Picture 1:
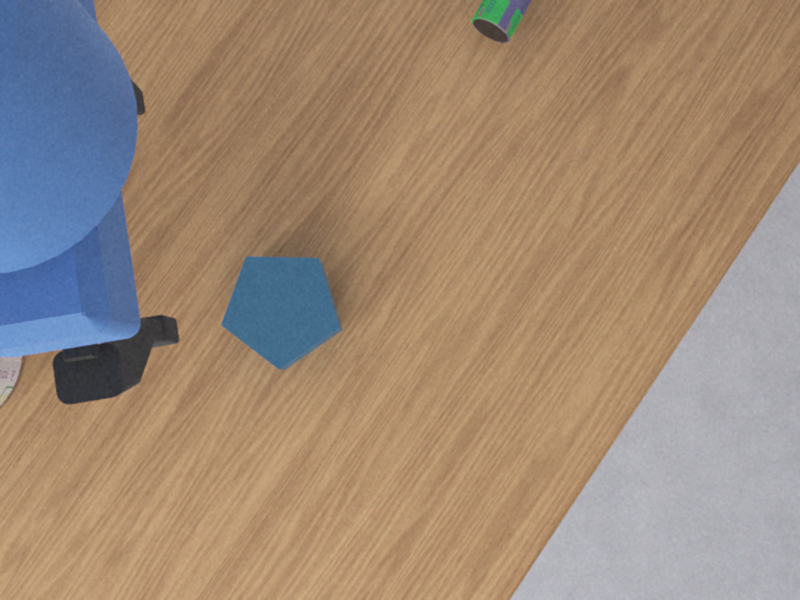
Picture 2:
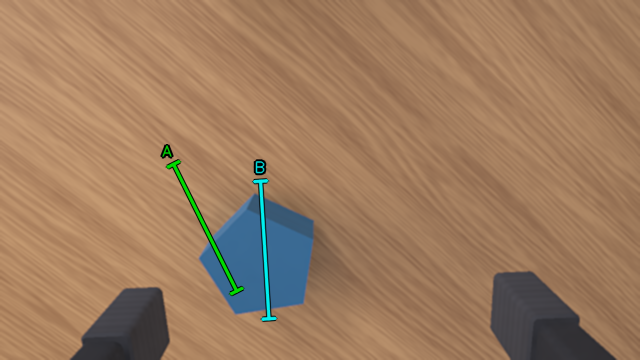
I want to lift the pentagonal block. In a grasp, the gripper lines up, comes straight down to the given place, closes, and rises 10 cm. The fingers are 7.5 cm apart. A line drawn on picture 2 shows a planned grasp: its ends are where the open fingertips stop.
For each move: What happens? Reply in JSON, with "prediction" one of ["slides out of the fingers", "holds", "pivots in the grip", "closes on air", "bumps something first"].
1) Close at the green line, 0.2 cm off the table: {"prediction": "bumps something first"}
